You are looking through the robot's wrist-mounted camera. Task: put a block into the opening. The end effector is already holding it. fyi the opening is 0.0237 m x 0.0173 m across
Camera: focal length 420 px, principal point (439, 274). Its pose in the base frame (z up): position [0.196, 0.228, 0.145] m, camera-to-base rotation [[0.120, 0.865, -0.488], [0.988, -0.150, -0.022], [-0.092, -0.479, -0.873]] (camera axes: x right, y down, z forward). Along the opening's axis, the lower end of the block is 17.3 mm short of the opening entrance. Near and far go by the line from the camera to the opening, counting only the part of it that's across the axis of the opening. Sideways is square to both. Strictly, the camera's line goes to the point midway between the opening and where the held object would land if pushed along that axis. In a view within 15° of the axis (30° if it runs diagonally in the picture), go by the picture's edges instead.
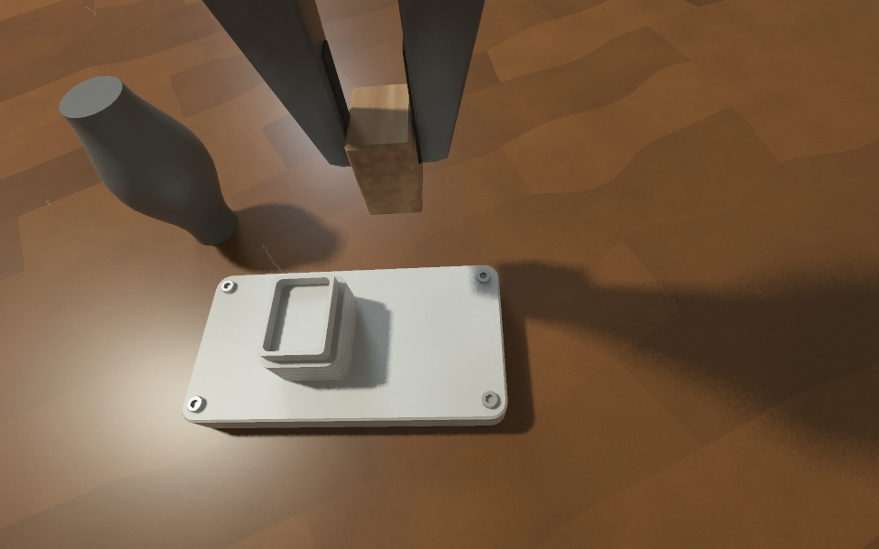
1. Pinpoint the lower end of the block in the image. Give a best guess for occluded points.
(396, 185)
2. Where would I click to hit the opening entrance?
(297, 312)
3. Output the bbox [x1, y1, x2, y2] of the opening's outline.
[261, 277, 330, 351]
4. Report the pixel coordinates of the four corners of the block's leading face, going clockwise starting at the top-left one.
(375, 161), (420, 158), (420, 211), (371, 214)
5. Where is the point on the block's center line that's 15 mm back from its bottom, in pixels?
(387, 147)
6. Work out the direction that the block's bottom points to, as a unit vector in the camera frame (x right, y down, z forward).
[0.07, 0.48, 0.87]
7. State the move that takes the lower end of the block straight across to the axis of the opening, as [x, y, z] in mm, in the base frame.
[28.2, -35.5, 0.0]
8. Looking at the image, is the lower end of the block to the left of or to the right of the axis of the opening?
Right
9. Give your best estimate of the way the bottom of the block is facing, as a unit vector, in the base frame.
[0.00, -0.02, -1.00]
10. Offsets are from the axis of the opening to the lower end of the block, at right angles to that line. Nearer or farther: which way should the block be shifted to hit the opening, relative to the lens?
Nearer
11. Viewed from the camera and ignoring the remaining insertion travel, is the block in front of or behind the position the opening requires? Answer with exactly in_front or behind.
behind
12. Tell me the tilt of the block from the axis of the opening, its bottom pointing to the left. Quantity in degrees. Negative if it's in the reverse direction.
1
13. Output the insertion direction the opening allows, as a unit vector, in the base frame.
[0.00, 0.00, -1.00]
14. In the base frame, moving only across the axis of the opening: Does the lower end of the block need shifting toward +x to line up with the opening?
Yes
